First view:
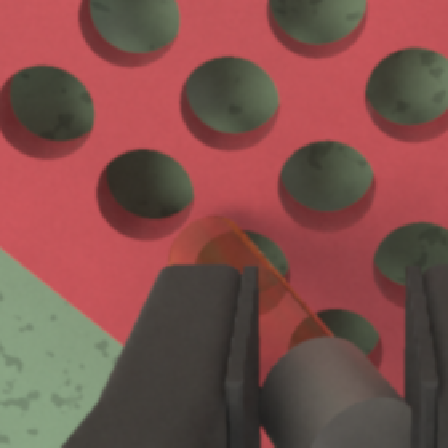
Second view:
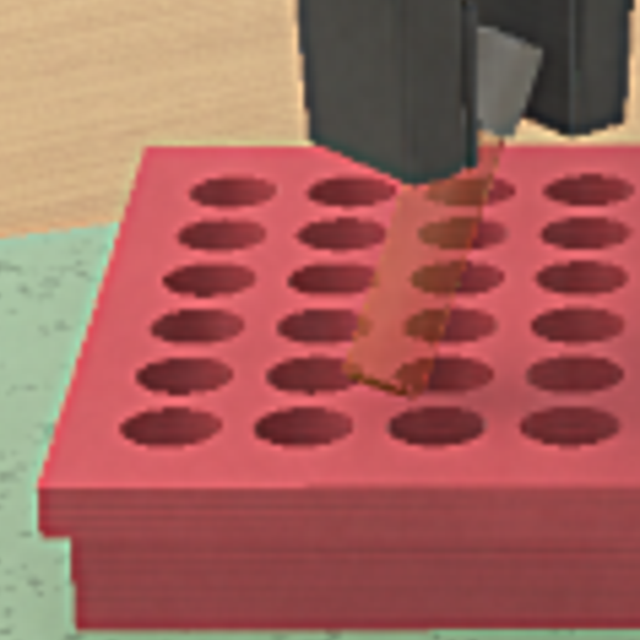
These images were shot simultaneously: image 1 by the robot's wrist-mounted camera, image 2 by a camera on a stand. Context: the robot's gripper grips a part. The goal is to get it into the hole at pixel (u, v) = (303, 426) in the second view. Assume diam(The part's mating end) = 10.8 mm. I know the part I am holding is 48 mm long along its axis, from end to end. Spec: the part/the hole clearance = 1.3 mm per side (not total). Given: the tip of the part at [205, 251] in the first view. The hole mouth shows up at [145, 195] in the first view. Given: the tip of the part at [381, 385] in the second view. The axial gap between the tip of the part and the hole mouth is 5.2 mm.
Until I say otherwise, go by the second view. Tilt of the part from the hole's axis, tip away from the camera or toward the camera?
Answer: toward
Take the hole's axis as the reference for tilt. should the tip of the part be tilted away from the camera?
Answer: yes
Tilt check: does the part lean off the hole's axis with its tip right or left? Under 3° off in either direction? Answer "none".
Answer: left
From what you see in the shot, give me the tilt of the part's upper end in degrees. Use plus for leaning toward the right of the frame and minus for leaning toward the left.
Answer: 20°
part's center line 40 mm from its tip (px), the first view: [329, 412]
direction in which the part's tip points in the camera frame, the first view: [-0.41, -0.22, 0.88]
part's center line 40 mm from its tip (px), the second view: [476, 95]
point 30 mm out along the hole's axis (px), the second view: [294, 213]
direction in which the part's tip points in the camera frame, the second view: [-0.31, 0.94, 0.14]
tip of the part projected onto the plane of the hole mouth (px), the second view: [383, 422]
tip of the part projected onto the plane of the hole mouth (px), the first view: [209, 235]
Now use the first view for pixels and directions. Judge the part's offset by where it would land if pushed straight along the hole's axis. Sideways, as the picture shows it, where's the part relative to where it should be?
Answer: Too far right
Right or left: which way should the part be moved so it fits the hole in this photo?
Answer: left
